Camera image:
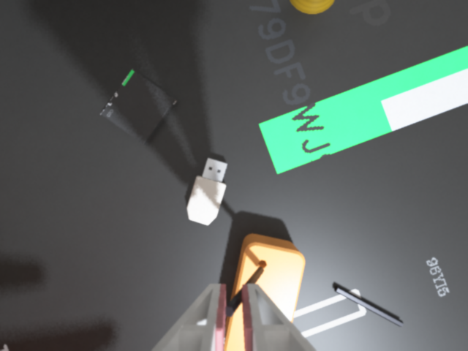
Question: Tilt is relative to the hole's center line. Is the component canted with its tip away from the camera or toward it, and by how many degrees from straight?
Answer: Tip away from the camera, 10°
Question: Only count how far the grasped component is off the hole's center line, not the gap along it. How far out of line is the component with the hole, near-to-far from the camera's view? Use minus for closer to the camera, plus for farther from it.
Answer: +1.5 mm
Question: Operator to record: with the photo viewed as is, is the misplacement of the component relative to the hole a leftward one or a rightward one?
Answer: Leftward
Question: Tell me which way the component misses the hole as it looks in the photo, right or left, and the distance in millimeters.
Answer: Left, 1.8 millimeters
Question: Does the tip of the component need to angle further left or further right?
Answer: Further left
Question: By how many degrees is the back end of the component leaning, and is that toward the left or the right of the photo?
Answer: 18°, toward the left.
